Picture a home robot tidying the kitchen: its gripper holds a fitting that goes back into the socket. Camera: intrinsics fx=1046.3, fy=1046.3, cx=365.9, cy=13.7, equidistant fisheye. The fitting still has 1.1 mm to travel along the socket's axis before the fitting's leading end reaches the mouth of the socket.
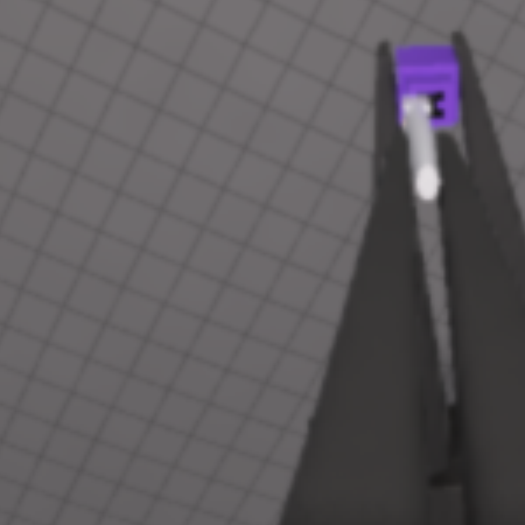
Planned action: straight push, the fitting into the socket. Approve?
Not yet. Tilt the fitting's back end 5 degrees farther from the camera, pivoting on its tip. Move the fitting 2.9 mm right. Then slide it straight in.
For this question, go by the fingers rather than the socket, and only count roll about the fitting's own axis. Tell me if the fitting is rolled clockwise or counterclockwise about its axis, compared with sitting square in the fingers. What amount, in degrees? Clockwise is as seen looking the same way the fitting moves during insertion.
Hard to tell from this view: probably between 21 degrees clockwise and 14 degrees counterclockwise. A closer look or another angle would help.
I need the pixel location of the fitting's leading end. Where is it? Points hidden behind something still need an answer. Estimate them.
(415, 108)
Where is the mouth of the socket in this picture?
(430, 105)
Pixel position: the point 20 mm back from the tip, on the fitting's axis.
(419, 133)
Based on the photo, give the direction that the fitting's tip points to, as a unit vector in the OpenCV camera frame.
[0.01, -0.13, 0.99]
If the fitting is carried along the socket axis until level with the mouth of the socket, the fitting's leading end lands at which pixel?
(414, 106)
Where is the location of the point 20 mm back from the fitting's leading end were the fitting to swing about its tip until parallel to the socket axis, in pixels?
(420, 143)
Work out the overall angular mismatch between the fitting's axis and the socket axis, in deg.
5
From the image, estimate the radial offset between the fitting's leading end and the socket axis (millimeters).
3.0
